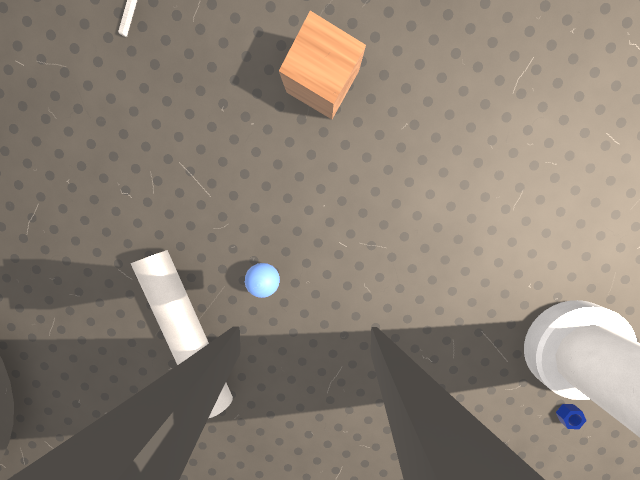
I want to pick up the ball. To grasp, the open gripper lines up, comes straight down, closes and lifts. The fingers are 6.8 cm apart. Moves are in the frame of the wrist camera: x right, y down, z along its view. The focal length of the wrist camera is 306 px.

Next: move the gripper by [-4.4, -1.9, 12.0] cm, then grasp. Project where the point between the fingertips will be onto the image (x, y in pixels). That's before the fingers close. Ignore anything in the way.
[263, 275]

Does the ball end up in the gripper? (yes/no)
yes
